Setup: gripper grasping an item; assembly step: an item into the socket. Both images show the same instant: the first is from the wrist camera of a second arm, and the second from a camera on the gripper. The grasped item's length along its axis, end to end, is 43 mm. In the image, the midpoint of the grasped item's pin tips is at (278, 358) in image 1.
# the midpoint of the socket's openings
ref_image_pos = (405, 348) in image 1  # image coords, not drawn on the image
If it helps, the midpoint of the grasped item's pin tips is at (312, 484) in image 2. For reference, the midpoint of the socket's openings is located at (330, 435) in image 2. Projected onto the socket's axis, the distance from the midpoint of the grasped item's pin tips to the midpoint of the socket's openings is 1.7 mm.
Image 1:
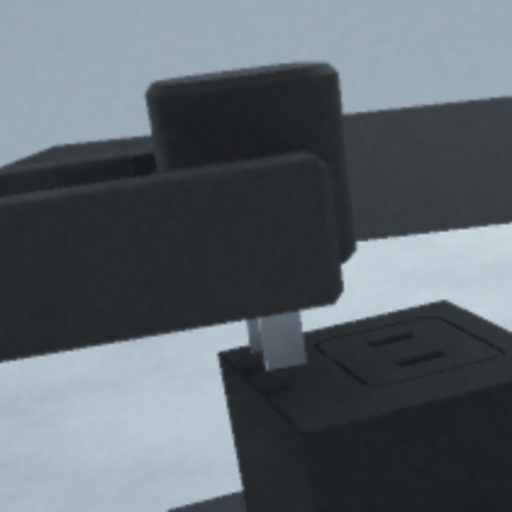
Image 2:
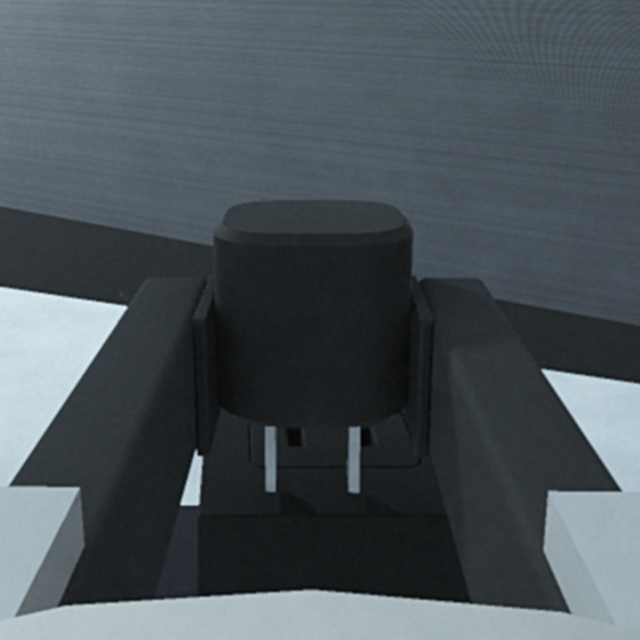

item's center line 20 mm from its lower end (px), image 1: (260, 231)
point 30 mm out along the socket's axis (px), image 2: (338, 274)
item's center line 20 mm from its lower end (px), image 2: (312, 363)
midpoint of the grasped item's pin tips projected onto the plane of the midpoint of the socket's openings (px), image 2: (311, 494)
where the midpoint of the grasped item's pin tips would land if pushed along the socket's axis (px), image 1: (279, 369)
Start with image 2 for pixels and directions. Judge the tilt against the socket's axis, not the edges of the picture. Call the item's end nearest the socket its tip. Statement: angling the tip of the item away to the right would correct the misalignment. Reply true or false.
false
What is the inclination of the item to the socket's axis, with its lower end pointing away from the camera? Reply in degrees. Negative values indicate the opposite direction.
-2
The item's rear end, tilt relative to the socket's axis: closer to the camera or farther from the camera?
farther
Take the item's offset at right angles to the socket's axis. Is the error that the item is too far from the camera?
No
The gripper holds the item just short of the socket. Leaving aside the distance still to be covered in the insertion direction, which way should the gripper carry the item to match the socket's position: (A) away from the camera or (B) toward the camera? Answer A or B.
A
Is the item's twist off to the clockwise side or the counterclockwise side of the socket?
clockwise
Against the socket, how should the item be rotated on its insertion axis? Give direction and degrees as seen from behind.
Anticlockwise 5°
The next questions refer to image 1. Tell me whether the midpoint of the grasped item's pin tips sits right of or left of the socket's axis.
left
